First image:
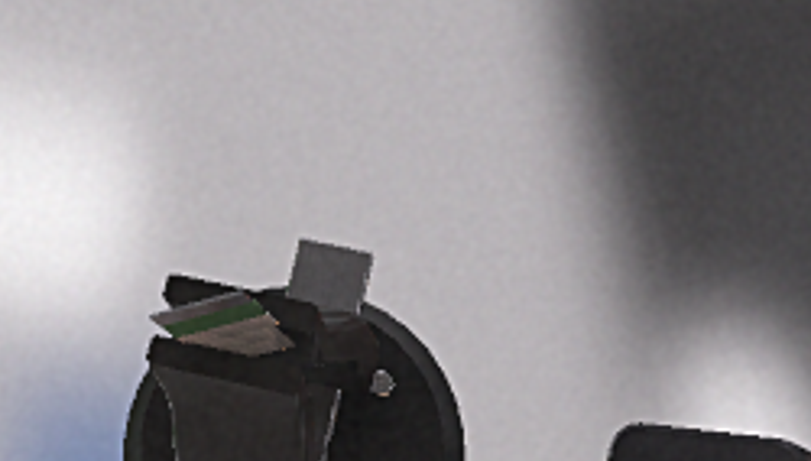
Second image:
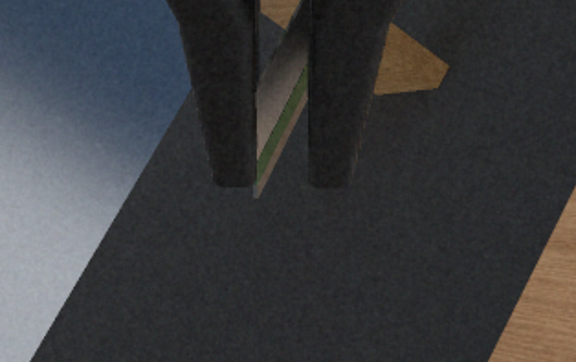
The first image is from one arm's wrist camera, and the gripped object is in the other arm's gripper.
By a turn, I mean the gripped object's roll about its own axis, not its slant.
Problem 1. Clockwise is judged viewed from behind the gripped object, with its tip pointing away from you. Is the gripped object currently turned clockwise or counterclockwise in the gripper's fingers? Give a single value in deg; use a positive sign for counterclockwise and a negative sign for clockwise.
-24.2
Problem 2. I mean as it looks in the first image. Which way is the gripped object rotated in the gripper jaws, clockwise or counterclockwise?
Counterclockwise
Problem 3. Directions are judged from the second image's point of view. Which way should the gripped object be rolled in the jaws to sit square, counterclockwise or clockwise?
Counterclockwise
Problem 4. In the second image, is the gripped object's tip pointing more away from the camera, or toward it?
Away
